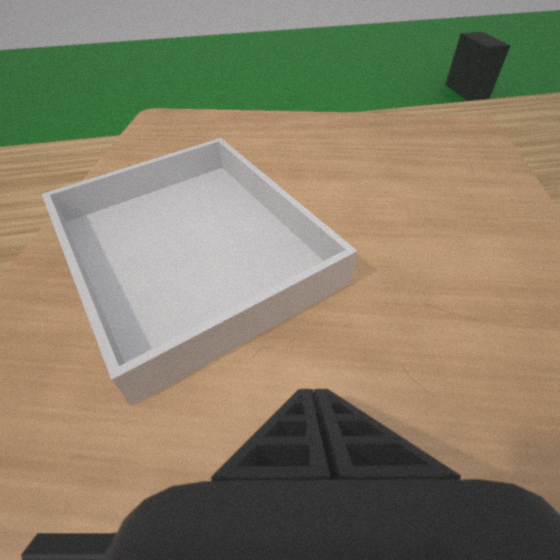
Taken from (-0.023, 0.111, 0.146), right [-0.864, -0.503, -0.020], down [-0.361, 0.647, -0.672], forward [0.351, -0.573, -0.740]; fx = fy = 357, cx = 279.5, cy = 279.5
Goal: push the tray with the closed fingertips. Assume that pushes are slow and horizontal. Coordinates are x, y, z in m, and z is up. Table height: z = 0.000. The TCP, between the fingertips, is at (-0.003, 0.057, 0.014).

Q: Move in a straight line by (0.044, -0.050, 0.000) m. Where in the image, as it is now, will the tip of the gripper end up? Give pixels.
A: (280, 278)

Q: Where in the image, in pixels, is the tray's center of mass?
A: (190, 242)

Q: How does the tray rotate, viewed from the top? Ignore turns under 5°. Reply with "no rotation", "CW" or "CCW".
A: CCW

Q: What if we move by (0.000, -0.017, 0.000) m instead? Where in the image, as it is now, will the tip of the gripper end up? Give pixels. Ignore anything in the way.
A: (331, 370)

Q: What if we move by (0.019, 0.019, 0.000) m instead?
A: (244, 424)

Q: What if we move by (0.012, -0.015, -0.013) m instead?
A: (303, 375)

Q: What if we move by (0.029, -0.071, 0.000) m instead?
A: (323, 262)
